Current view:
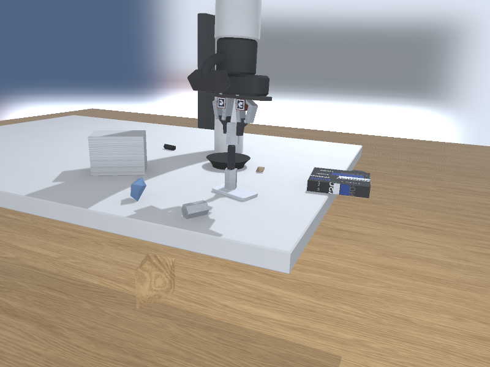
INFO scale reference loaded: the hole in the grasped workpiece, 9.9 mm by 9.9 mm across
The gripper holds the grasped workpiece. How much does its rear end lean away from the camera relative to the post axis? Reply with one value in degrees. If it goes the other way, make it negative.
3

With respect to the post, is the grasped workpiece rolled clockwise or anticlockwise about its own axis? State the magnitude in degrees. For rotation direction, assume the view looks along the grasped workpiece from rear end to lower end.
Can't tell exactly from this view: probably between 5 deg clockwise and 32 deg anticlockwise. A closer look or another angle would help.

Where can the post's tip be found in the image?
x=231, y=144

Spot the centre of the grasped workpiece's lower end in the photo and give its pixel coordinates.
x=232, y=143

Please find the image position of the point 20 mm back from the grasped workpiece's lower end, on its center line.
x=233, y=131

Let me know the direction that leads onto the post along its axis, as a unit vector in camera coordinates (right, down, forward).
[-0.03, 0.95, 0.30]

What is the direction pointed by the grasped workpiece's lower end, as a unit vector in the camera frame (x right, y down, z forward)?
[-0.05, 0.97, 0.25]

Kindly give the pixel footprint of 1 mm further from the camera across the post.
0.1

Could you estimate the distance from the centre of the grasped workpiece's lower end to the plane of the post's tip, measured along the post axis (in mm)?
6 mm

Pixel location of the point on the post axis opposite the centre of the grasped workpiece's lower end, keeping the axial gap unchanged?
x=231, y=141

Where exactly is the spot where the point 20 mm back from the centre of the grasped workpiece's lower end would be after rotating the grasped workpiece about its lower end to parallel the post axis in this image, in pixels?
x=232, y=131

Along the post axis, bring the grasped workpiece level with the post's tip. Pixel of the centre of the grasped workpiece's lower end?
x=232, y=147
